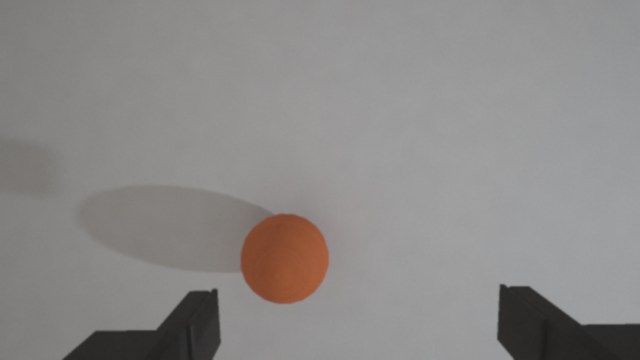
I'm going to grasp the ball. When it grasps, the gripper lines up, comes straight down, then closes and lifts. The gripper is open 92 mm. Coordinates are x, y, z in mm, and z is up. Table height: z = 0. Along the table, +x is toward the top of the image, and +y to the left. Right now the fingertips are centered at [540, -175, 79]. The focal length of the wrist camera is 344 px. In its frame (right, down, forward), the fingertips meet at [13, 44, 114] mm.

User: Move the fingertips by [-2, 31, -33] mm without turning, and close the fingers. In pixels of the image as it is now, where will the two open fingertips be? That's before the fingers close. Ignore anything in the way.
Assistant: [170, 280] and [384, 276]

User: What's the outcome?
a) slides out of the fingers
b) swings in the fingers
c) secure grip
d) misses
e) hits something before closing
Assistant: d
